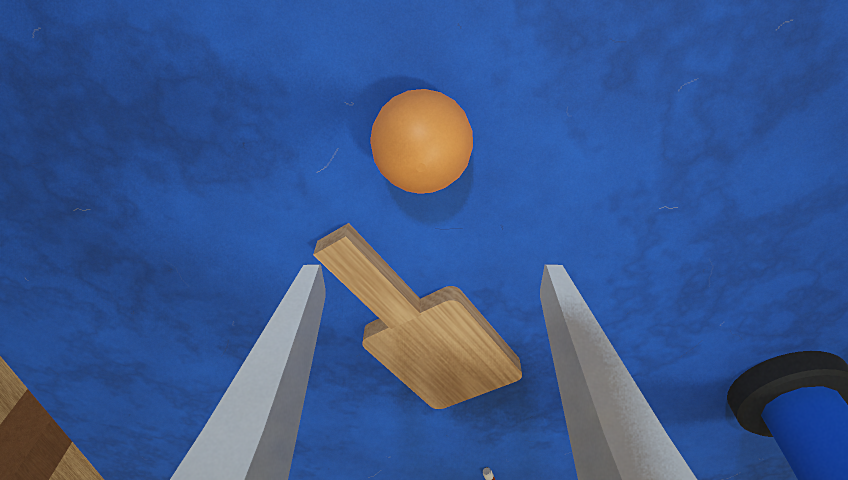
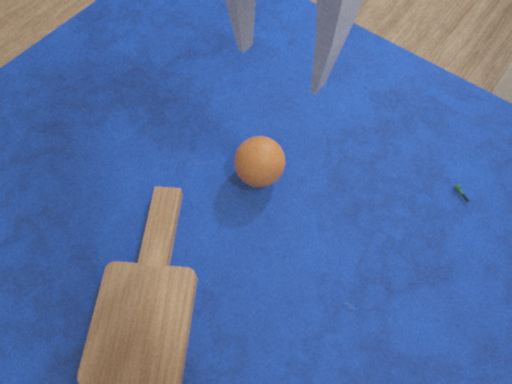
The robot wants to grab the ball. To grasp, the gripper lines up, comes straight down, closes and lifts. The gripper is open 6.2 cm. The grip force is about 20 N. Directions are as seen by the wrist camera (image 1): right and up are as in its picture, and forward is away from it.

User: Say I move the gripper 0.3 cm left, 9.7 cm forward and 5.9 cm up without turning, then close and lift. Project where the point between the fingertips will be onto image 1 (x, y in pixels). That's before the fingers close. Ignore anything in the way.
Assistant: [422, 139]

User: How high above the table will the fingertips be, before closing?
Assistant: 3.1 cm

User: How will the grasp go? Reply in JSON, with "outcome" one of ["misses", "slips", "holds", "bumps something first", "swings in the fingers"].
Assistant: {"outcome": "holds"}
